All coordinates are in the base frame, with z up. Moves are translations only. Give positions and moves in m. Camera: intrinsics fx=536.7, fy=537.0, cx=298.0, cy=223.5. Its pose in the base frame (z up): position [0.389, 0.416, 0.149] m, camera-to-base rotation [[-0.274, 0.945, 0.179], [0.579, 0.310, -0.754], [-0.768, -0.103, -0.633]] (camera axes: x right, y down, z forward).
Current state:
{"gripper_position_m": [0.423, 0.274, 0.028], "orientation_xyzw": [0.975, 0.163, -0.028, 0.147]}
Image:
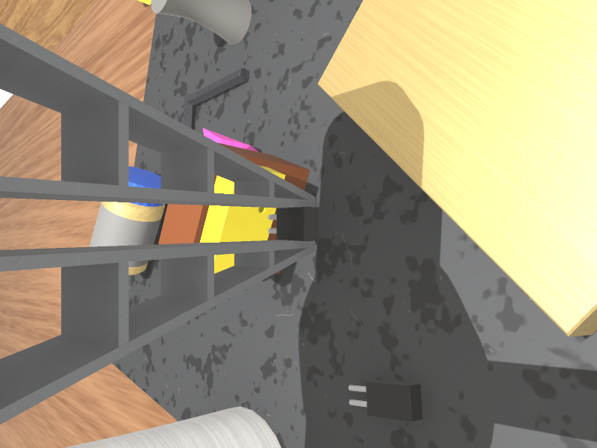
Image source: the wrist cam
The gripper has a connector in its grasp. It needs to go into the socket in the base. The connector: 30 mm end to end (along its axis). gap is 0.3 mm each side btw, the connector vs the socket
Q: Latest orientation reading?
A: [0.975, 0.163, -0.028, 0.147]
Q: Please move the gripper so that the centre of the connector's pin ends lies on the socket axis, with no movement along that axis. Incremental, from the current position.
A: [-0.006, 0.000, 0.000]
